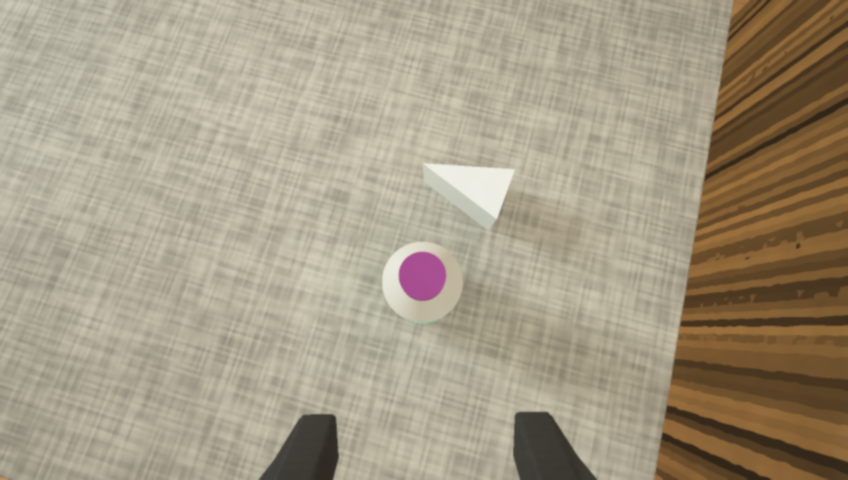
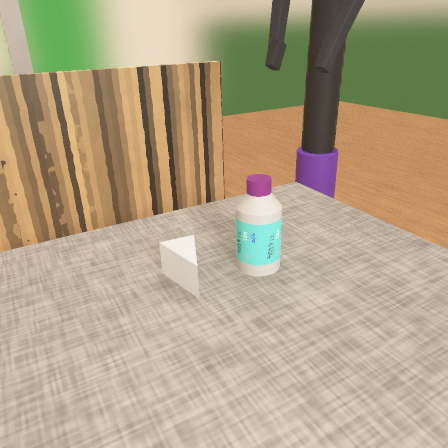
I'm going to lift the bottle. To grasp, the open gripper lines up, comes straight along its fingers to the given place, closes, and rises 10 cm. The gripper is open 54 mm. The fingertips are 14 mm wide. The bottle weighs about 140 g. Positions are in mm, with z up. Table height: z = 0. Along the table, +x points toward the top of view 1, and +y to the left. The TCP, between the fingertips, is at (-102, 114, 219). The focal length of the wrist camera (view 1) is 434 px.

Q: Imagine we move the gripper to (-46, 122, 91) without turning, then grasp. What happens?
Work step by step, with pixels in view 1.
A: Open fingertips: (368, 291) and (454, 290)
Their height above the table: 91 mm
Way in: clear.
The fingers overlap it by 21 mm from their tips.
Width at the pads: 27 mm
Once gripped, the pads press on it about 10° from head-on.
Weight: about 140 g
Center of mass: (422, 285)
The pads can hold that.
Answer: It's held firmly, and lifts cleanly.
